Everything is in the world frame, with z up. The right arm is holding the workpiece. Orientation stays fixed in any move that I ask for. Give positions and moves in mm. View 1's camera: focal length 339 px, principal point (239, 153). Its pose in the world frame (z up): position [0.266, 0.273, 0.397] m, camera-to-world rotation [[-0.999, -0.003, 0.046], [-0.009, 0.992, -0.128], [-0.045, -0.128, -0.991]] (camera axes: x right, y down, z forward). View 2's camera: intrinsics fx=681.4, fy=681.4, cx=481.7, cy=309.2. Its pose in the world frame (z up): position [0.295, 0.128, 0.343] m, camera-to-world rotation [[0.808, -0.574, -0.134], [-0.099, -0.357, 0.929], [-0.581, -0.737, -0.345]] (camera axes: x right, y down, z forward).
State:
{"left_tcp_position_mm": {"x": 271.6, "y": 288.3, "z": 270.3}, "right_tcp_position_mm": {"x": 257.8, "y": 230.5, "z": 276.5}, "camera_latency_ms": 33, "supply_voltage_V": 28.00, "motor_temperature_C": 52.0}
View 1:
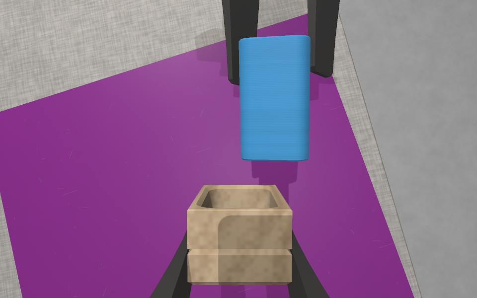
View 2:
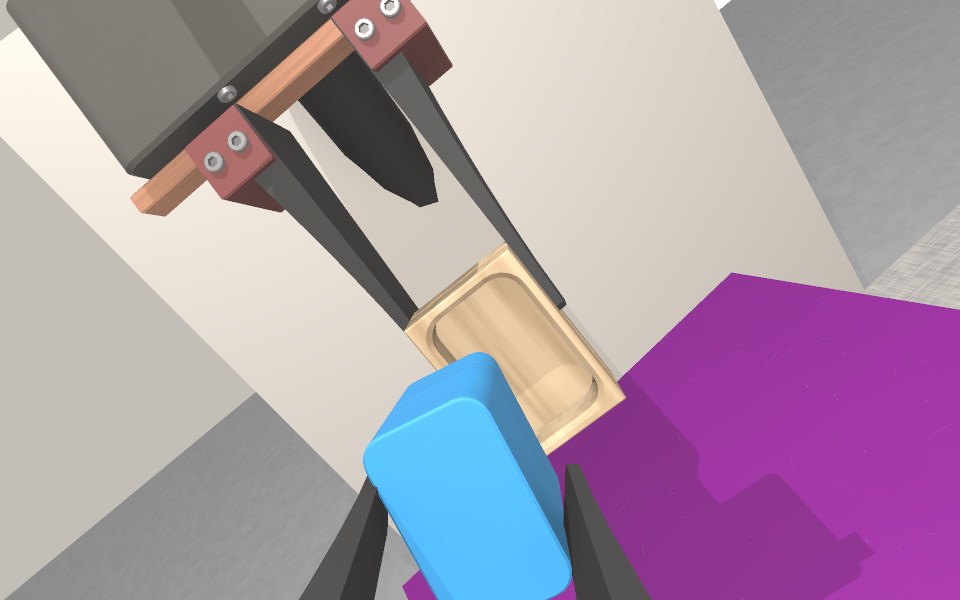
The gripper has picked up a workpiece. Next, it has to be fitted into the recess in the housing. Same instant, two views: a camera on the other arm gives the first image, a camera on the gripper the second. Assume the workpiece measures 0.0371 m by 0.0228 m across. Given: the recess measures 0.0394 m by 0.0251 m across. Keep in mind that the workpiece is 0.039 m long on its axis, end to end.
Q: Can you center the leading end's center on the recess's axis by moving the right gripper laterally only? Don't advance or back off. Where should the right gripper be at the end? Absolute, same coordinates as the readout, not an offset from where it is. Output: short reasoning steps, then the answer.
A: Now at {"x": 257.8, "y": 230.5, "z": 276.5}
Move by {"x": 14.1, "y": 1.2, "z": 5.7}
x: 257.8 + 14.1 = 271.9
y: 230.5 + 1.2 = 231.7
z: 276.5 + 5.7 = 282.2
Answer: {"x": 271.9, "y": 231.7, "z": 282.2}
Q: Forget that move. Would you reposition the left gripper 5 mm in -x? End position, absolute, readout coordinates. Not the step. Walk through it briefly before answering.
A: Now at {"x": 271.6, "y": 288.3, "z": 270.3}
Move by {"x": -5.0, "y": 0.0, "z": 0.0}
x: 271.6 - 5.0 = 266.6
y: 288.3 + 0.0 = 288.3
z: 270.3 + 0.0 = 270.3
Answer: {"x": 266.6, "y": 288.3, "z": 270.3}
